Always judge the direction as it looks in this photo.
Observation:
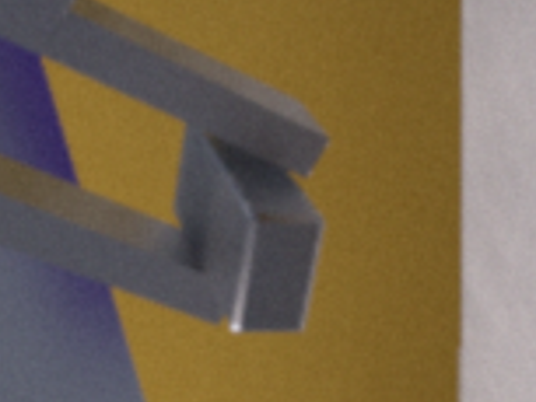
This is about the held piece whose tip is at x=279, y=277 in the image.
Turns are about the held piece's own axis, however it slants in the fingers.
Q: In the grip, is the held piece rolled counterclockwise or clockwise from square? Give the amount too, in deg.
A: counterclockwise, 21°
